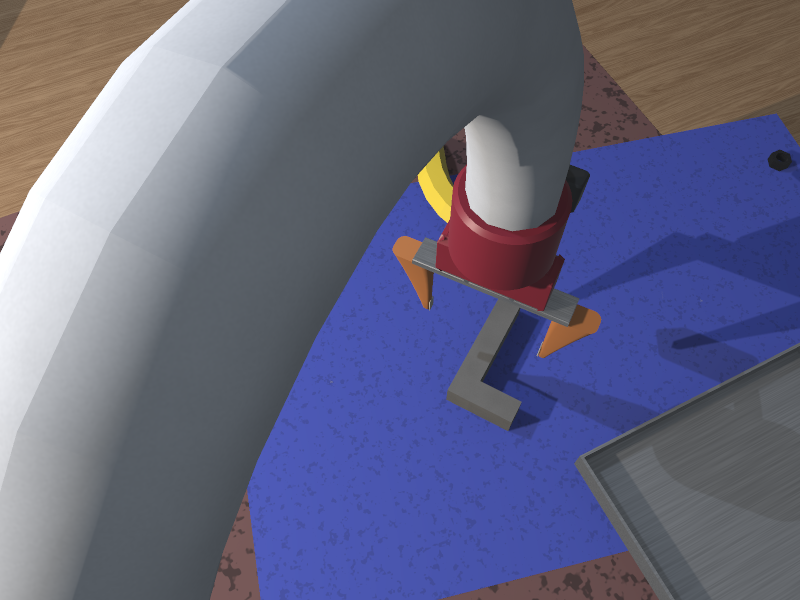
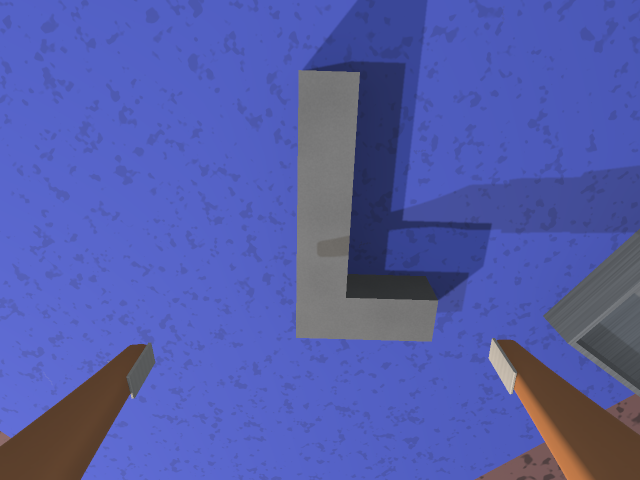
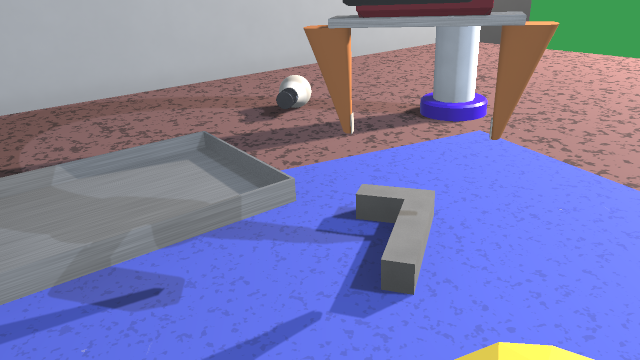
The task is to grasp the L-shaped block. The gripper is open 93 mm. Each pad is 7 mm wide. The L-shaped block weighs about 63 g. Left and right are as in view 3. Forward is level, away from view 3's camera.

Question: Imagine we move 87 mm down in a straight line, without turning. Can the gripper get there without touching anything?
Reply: No.
